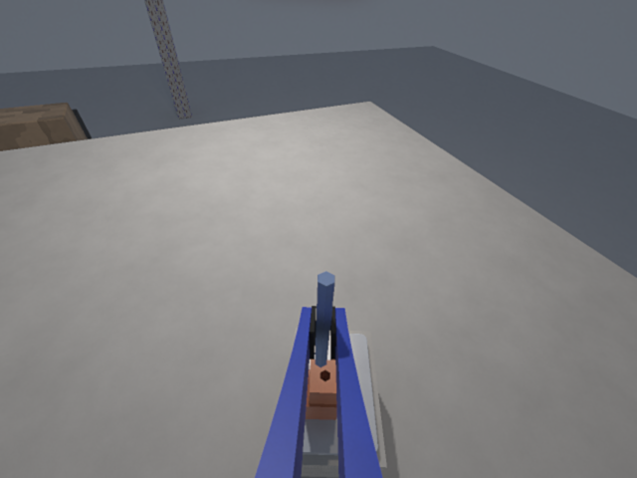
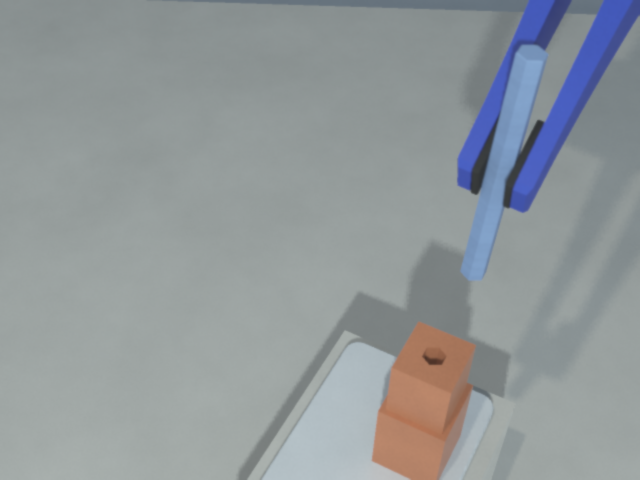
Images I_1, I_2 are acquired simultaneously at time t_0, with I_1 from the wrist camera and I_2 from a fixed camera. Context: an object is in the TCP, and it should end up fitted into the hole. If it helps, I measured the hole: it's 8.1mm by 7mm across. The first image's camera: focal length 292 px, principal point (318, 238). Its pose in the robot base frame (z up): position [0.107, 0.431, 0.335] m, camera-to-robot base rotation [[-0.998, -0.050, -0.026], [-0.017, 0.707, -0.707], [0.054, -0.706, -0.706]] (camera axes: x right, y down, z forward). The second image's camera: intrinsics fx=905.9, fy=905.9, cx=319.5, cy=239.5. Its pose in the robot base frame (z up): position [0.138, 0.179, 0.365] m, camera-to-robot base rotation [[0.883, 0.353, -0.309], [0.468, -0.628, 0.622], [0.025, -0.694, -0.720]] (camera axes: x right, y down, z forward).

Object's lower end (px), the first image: (320, 361)
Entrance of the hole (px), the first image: (325, 375)
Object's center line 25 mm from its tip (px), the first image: (322, 341)
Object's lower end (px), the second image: (473, 272)
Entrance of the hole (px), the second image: (434, 356)
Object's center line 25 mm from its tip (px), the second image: (489, 213)
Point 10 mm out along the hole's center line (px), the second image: (437, 337)
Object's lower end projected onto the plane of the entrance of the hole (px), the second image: (456, 349)
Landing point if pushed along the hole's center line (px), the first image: (317, 384)
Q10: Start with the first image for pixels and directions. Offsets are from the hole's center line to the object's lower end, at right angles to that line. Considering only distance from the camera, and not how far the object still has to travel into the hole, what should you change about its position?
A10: Move it farther from the camera
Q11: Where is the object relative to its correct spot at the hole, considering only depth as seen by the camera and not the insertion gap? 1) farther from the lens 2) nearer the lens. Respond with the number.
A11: 2
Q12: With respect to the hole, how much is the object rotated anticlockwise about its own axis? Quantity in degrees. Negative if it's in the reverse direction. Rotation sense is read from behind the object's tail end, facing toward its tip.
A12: -1
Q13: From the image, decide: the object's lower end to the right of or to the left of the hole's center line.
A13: Left
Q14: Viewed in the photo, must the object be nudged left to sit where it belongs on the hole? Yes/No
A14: No
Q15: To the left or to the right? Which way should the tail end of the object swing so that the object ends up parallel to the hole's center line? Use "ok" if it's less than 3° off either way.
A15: ok
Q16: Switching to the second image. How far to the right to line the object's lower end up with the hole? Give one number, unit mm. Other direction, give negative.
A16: -6
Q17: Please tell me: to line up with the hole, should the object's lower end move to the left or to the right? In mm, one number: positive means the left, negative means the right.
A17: +6
